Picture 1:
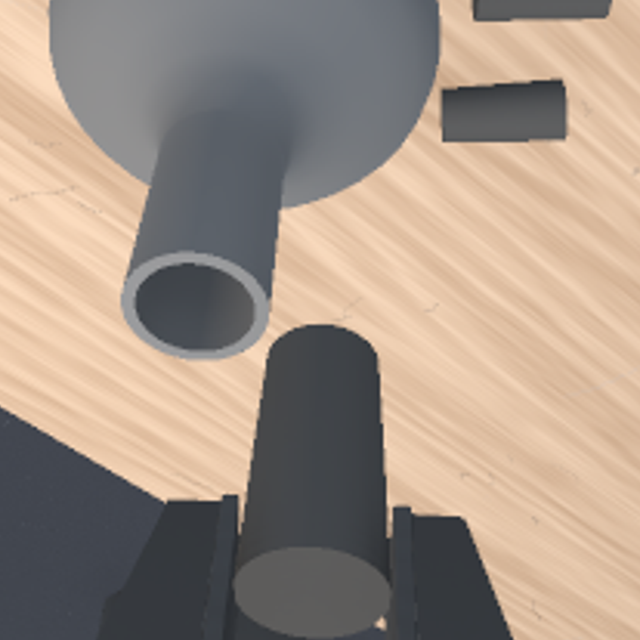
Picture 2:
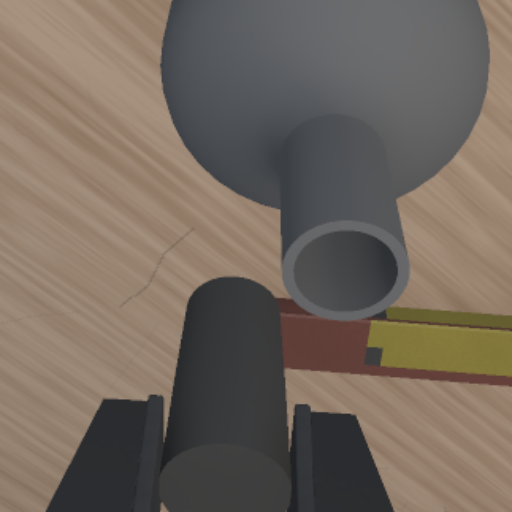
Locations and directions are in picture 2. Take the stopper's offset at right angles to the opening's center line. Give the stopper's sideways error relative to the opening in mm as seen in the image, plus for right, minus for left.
-13.9 mm
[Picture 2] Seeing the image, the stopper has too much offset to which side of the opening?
The left
